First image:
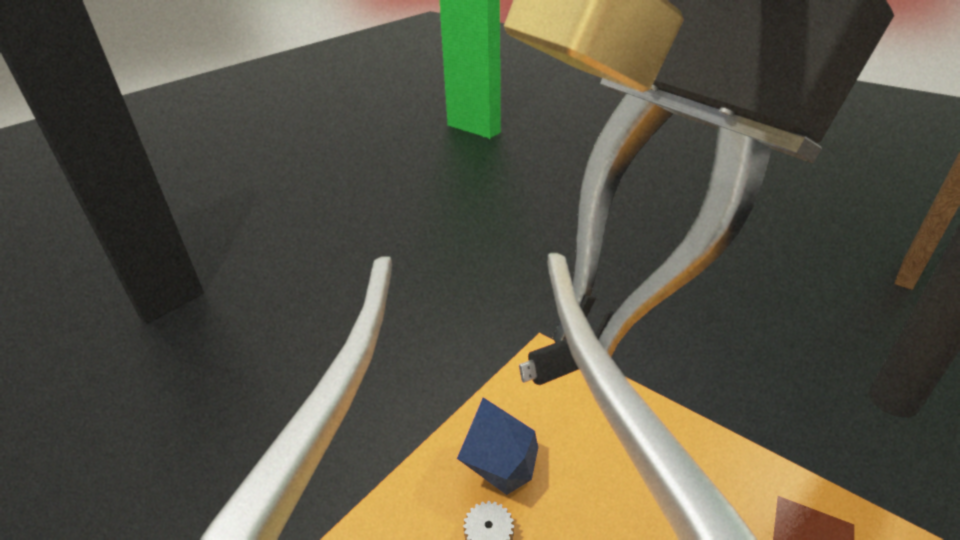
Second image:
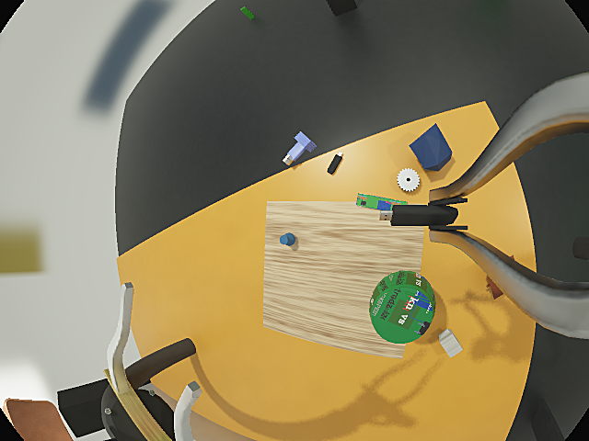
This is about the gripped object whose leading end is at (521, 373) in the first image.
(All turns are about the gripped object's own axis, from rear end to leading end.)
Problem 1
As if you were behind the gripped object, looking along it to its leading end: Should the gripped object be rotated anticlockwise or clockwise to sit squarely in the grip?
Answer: Anticlockwise
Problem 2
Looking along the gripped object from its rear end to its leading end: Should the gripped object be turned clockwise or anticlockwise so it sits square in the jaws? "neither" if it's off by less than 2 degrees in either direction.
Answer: Anticlockwise
